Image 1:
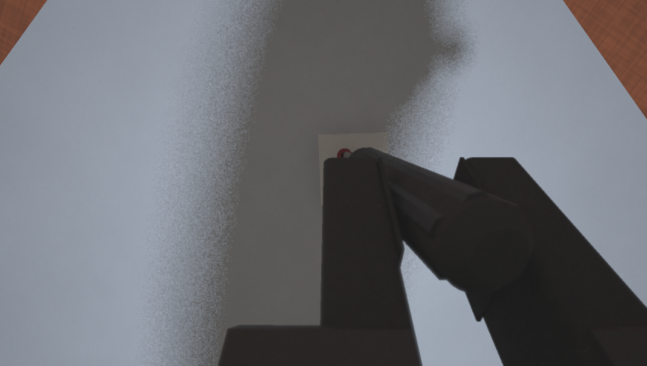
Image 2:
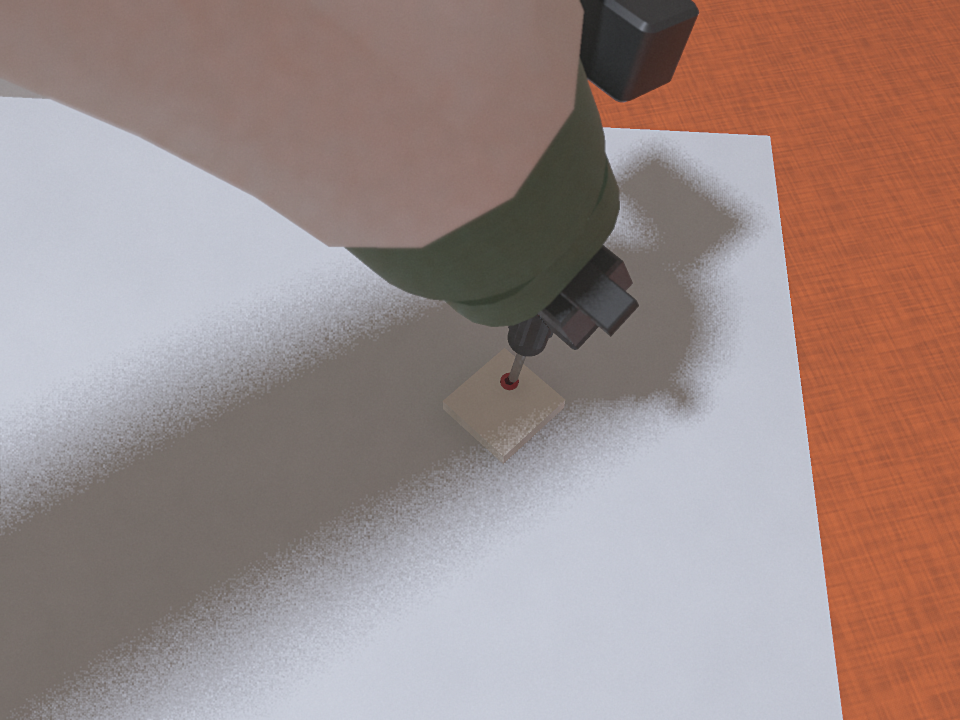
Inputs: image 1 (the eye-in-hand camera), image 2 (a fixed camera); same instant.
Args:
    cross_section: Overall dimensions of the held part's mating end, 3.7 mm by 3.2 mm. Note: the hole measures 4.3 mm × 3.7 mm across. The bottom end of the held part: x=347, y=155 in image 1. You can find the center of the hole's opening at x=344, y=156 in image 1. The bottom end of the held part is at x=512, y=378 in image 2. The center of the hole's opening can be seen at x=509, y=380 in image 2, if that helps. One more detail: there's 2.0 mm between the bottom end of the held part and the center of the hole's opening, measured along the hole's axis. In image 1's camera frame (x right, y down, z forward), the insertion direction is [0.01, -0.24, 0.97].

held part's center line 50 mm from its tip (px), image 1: x=376, y=174
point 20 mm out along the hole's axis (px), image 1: x=347, y=163
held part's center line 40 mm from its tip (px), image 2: x=529, y=332
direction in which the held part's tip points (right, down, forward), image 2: [-0.12, 0.43, 0.89]
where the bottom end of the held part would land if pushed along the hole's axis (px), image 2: x=512, y=381
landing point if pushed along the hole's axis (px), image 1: x=346, y=154
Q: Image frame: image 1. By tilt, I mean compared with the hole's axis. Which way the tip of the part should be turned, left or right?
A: It should be turned to the right.
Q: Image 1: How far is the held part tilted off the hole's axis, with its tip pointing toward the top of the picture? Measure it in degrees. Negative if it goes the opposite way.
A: -2
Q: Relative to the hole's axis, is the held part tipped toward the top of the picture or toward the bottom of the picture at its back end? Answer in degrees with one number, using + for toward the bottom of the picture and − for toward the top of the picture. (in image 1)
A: -2
